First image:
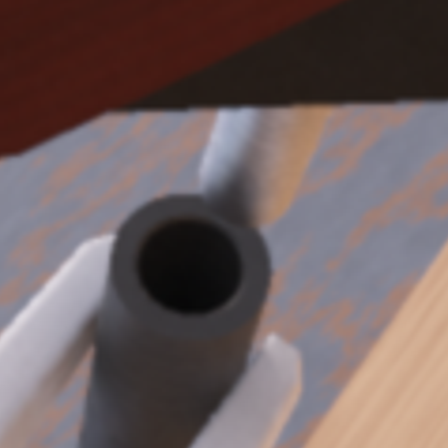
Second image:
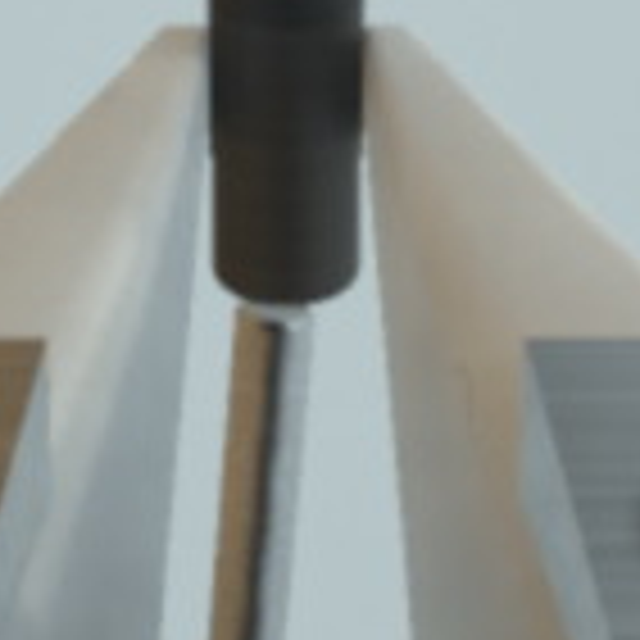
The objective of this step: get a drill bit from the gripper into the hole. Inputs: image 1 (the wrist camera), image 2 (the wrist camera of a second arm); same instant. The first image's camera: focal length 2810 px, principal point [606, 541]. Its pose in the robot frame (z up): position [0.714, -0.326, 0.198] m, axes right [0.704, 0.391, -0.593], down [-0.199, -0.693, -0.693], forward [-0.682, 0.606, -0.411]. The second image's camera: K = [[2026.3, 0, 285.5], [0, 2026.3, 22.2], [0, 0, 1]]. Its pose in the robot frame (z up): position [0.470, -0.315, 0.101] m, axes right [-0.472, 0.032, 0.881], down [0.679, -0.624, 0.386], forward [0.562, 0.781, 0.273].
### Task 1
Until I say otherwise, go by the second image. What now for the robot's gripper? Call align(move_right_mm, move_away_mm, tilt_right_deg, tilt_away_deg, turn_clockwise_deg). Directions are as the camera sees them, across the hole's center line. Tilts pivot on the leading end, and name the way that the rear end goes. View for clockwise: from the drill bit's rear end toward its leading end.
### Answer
align(0.8, -4.4, 5, 7, 0)
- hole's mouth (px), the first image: [191, 266]
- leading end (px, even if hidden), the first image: [246, 184]
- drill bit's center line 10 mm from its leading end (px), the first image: [264, 136]
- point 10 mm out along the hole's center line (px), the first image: [205, 202]
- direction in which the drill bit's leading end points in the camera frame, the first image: [-0.24, 0.19, 0.95]
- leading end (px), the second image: [276, 306]
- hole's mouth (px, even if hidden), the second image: [285, 266]
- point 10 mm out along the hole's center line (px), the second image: [285, 378]
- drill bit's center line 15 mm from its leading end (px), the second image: [261, 475]
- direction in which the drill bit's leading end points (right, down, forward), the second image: [0.08, -0.95, -0.31]
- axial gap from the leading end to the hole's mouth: 6.3 mm
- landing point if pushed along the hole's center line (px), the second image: [275, 236]
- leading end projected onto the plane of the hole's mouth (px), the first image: [235, 225]
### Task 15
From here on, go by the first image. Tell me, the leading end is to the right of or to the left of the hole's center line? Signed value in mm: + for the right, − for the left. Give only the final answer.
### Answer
+2.3
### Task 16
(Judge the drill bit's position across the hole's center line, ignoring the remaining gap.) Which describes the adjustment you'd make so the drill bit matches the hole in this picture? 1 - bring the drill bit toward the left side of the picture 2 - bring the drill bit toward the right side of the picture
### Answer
1
